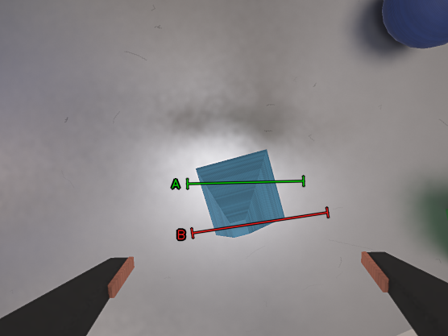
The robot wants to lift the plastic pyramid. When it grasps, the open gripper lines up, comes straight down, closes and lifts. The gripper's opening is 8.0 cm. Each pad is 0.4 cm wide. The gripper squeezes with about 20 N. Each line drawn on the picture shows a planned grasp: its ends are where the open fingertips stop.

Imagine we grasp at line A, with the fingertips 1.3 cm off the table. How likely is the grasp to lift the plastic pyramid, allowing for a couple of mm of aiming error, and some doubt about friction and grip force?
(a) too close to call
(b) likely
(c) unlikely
b
